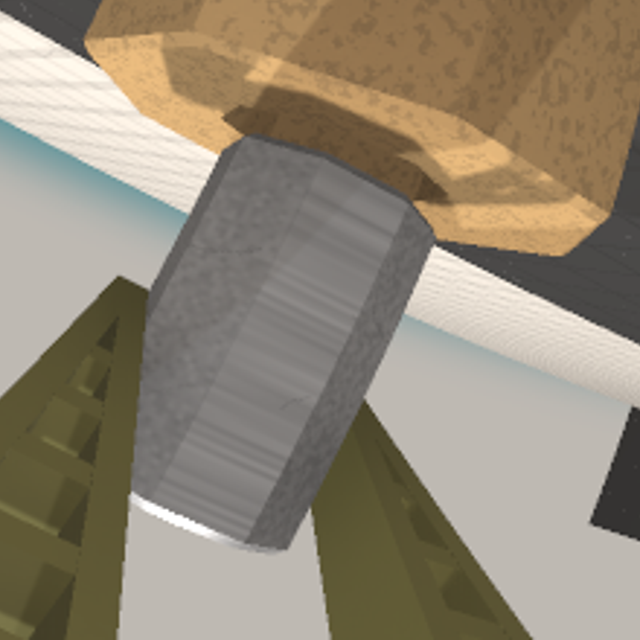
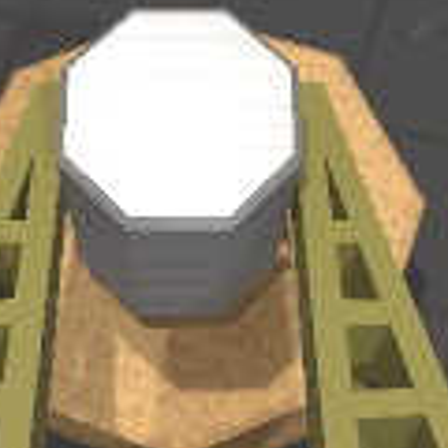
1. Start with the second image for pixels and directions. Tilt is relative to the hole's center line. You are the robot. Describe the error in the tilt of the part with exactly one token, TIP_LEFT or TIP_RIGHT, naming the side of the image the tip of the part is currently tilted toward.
TIP_LEFT
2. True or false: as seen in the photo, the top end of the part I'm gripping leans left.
False
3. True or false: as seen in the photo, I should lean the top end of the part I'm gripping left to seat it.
True
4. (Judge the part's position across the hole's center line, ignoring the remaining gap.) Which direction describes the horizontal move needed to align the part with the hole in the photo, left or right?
Right
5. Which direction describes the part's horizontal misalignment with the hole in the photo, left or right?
Left
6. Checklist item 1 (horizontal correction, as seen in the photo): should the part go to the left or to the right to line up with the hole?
Right
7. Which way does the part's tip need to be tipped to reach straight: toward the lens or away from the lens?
Toward the lens, by 3°.
